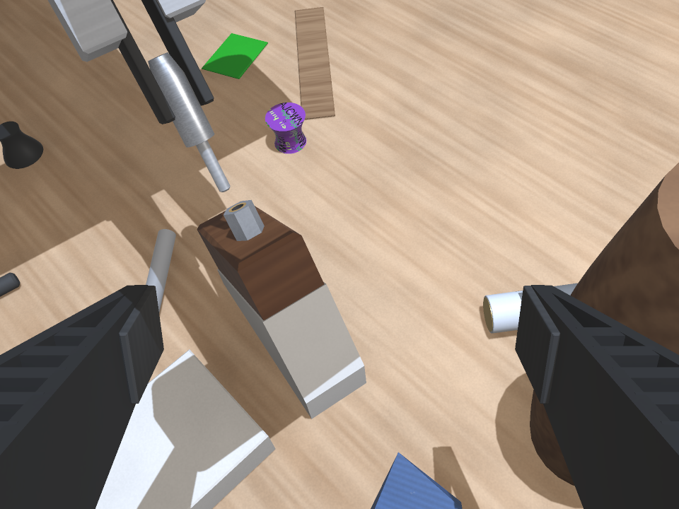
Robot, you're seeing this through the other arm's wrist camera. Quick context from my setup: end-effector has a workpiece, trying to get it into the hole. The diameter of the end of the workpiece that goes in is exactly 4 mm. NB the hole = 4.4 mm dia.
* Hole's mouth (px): (237, 207)
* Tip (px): (225, 190)
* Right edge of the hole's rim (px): (243, 204)
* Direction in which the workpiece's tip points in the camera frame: [0.37, 0.83, 0.41]
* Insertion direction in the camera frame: [0.37, 0.83, 0.41]
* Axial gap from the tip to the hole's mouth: 6 mm
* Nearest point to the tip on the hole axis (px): (228, 190)
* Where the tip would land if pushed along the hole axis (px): (234, 207)
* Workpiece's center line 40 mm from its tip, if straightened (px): (166, 73)
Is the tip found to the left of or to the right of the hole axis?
Left
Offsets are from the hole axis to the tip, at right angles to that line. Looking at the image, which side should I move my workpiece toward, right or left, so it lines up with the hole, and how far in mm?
Right, 1 mm
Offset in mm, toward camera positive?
-2 mm
